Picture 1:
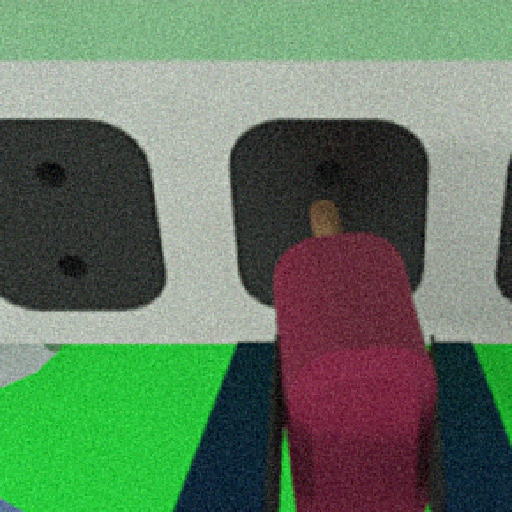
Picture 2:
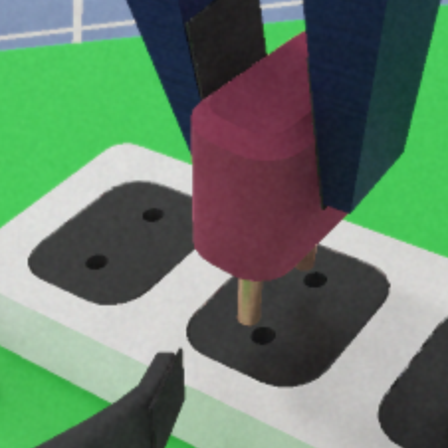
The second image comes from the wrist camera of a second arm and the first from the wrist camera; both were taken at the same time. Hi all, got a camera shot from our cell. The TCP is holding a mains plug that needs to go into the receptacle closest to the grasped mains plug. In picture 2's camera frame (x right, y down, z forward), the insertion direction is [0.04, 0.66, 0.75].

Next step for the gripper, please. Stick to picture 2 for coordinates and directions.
Tilt the mains plug's tail end 8° to the left and 3° further from the camera, pivoting on its tip. Shift the mains plug 2.3 mm to the right and 1.6 mm further from the camera. Then slide it straight in.
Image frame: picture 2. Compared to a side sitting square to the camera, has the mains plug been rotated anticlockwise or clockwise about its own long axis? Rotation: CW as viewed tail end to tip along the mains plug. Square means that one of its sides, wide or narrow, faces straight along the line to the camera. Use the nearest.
clockwise
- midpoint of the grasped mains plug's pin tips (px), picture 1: [324, 258]
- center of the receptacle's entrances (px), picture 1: [330, 222]
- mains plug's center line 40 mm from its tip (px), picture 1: [358, 433]
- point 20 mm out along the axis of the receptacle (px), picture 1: [327, 302]
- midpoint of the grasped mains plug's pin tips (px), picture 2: [276, 291]
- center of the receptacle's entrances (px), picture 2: [289, 306]
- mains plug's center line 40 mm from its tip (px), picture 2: [292, 114]
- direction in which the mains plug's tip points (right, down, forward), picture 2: [-0.10, 0.63, 0.77]
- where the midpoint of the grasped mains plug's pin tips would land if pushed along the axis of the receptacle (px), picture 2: [279, 313]
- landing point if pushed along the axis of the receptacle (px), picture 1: [325, 235]
